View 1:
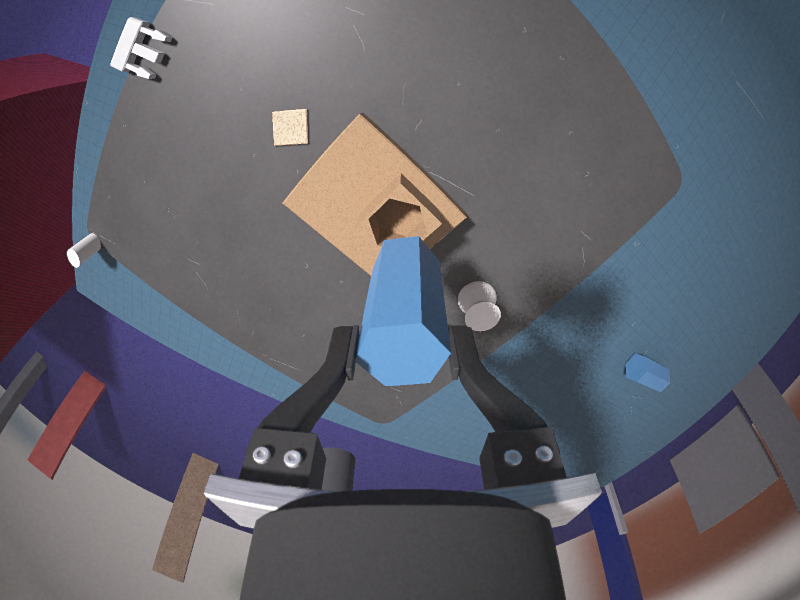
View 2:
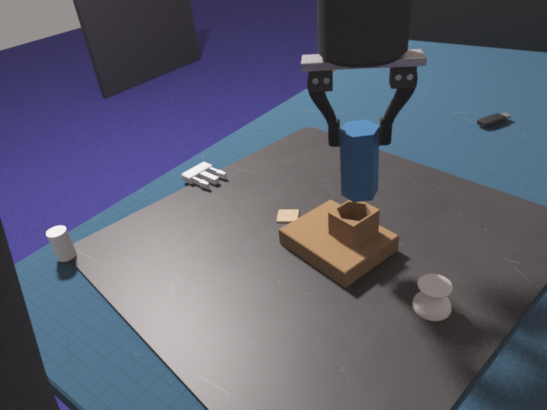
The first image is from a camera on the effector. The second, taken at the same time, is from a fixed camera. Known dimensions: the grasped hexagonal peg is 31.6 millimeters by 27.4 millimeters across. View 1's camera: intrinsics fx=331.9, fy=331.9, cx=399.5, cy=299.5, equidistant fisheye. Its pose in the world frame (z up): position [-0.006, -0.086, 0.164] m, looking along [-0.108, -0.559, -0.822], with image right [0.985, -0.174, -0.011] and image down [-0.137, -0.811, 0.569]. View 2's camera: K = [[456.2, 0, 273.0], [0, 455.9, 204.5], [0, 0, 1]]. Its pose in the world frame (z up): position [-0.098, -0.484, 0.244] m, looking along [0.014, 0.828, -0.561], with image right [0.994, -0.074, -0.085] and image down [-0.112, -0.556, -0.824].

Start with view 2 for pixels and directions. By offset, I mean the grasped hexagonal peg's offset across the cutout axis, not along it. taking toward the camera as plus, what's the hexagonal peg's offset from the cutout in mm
+8.6 mm

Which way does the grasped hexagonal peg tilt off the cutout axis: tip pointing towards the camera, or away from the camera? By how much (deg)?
1° away

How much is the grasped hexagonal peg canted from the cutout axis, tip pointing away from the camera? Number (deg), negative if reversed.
+1

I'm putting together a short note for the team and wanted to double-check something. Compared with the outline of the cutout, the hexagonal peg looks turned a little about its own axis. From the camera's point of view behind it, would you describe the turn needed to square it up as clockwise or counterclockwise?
Clockwise

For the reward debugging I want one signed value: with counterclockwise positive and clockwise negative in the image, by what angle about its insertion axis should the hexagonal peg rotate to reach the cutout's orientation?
-23°

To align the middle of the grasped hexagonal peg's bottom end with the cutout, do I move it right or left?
Left

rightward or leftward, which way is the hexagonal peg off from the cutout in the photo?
rightward
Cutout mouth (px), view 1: (397,226)
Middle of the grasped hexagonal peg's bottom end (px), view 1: (405,264)
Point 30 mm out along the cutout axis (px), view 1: (396,251)
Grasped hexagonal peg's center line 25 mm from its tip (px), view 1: (404,294)
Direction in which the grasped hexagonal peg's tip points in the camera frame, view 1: [0.03, -0.58, 0.81]
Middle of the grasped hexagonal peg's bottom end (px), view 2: (359,192)
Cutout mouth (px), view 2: (353,211)
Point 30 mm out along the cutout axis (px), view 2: (354,182)
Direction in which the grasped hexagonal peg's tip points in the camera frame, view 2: [0.11, 0.81, 0.57]
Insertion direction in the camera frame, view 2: [0.08, 0.82, 0.56]
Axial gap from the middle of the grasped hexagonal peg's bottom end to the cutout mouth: 25.8 mm
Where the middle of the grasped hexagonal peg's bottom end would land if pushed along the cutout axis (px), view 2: (358,216)
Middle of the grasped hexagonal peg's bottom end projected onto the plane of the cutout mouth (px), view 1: (405,241)

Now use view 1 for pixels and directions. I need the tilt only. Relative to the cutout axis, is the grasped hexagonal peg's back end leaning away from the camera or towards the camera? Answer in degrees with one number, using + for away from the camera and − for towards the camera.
+1

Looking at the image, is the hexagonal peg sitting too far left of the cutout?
No
